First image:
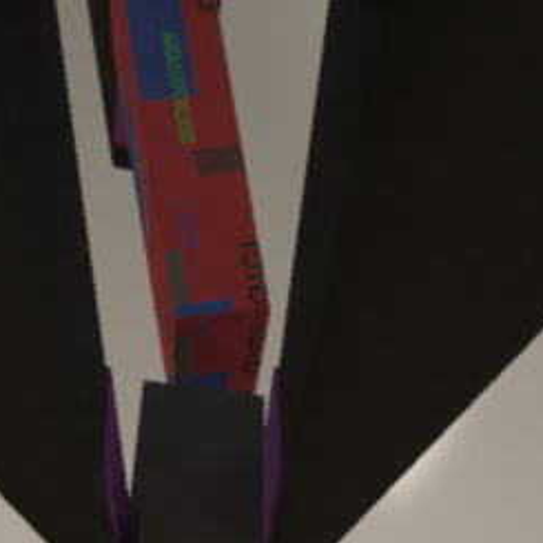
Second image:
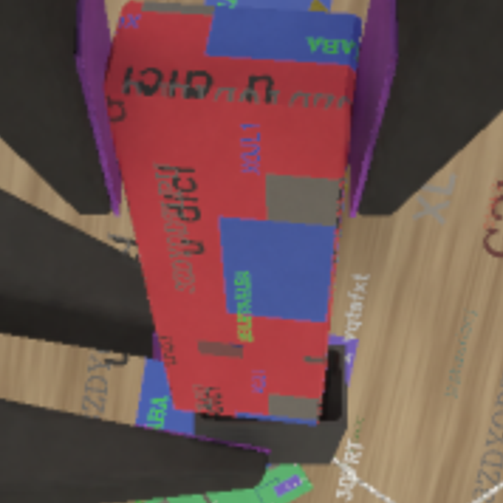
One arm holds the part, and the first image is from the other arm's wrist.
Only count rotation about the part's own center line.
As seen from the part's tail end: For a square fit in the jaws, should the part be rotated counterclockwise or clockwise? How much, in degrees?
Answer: Counterclockwise, 8 degrees

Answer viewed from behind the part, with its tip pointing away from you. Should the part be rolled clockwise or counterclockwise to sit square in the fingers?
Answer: Counterclockwise

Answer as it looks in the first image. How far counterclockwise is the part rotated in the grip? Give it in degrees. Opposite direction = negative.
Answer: 8

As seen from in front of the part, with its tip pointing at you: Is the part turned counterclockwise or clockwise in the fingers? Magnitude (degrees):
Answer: Counterclockwise, 8 degrees
